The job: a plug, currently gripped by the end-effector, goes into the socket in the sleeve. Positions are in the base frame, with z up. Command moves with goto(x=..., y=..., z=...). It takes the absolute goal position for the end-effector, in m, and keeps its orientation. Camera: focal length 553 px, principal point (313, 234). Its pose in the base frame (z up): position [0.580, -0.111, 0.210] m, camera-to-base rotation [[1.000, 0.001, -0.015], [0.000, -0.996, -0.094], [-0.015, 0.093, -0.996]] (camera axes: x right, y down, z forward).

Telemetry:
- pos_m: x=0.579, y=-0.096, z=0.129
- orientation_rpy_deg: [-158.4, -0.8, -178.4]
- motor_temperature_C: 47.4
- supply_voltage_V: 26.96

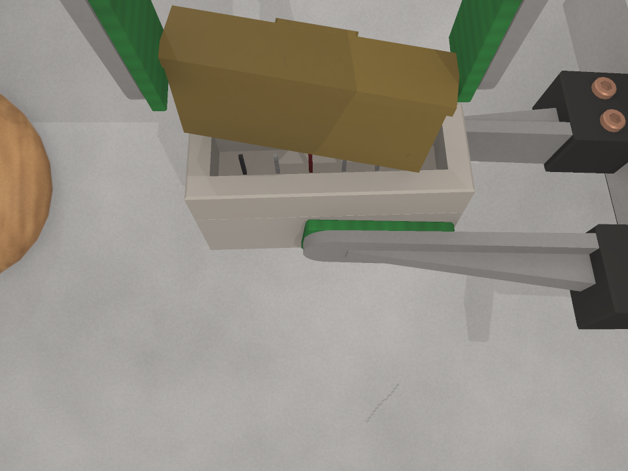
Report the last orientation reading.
[-158.4, -0.8, -178.4]
